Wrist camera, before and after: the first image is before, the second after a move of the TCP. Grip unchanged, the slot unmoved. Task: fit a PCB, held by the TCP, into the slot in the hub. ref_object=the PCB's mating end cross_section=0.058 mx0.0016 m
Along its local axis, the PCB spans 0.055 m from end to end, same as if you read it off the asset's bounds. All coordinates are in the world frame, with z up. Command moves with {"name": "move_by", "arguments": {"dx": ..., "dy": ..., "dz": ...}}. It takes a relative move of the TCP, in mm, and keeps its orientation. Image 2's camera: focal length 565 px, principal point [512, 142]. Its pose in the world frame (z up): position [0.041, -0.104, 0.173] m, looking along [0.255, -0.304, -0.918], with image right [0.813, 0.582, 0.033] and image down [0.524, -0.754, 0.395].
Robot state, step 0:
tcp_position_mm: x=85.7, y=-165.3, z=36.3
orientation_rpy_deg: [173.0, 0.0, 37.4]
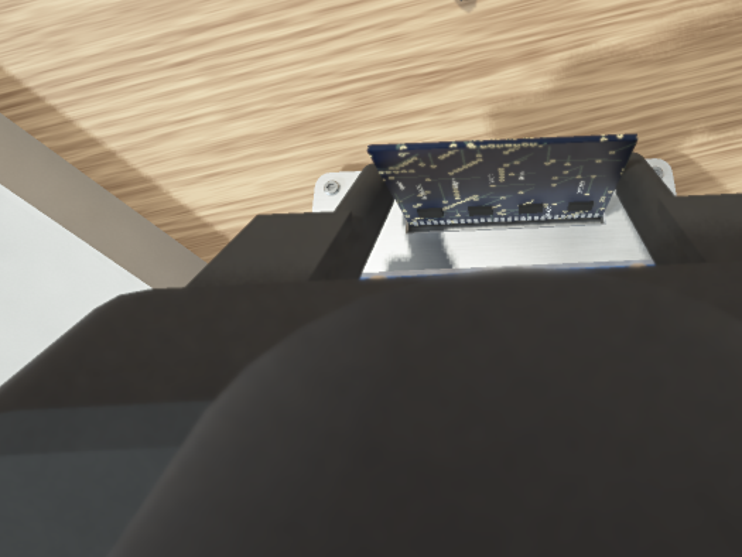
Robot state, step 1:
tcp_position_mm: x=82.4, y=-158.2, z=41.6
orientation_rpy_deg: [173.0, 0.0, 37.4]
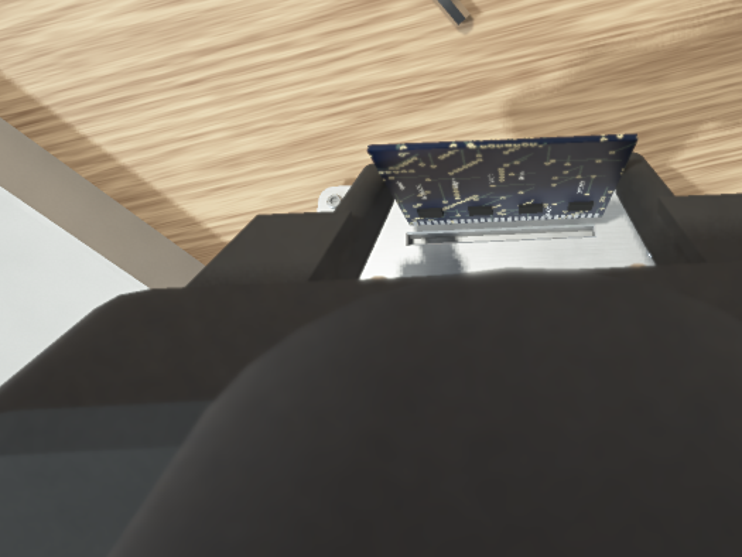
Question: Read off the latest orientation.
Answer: [173.0, 0.0, 37.4]

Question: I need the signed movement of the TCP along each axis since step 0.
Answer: x=-3.3, y=7.1, z=5.3
